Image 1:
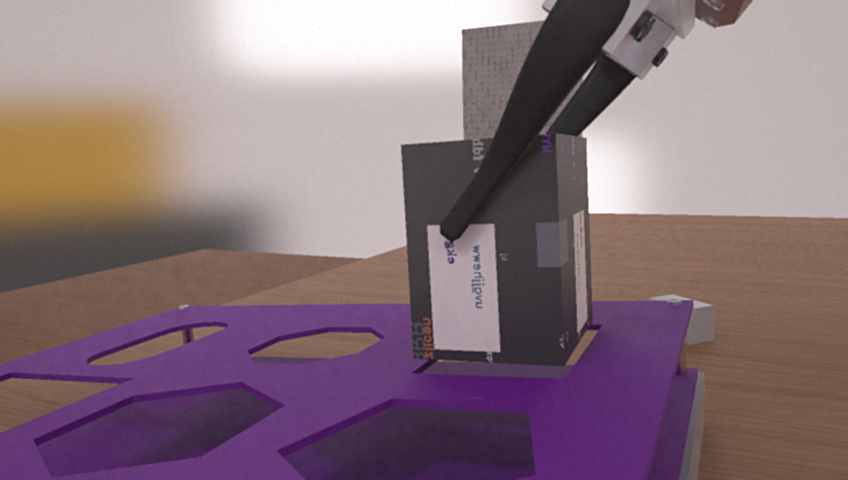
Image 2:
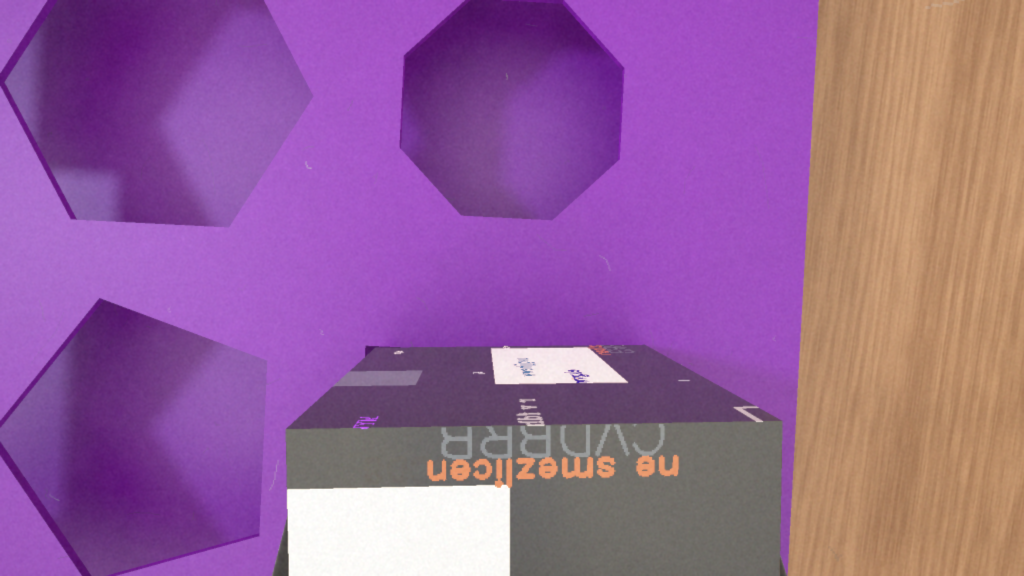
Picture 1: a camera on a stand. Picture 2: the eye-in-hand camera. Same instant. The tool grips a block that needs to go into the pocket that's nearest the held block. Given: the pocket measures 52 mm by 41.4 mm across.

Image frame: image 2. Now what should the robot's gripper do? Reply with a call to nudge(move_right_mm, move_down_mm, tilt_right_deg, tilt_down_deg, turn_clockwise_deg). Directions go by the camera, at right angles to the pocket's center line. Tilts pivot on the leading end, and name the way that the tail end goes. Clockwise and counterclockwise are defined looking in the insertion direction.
nudge(-3.3, 1.8, -2, -2, 3)
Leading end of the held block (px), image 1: (510, 338)
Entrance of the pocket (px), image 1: (513, 346)
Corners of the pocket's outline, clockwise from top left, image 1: (411, 373), (477, 324), (602, 324), (564, 378)
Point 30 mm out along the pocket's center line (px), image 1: (504, 244)
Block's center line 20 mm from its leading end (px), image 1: (507, 270)
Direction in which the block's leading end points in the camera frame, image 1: [0.06, 0.99, 0.10]
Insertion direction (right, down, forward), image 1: [0.10, 0.99, 0.11]
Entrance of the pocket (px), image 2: (495, 458)
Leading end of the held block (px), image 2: (512, 451)
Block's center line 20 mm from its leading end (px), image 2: (518, 488)
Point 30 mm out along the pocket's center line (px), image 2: (494, 513)
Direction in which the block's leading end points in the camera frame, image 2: [-0.05, -0.05, 1.00]
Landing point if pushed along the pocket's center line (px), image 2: (511, 449)
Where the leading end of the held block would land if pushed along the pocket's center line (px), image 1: (510, 343)
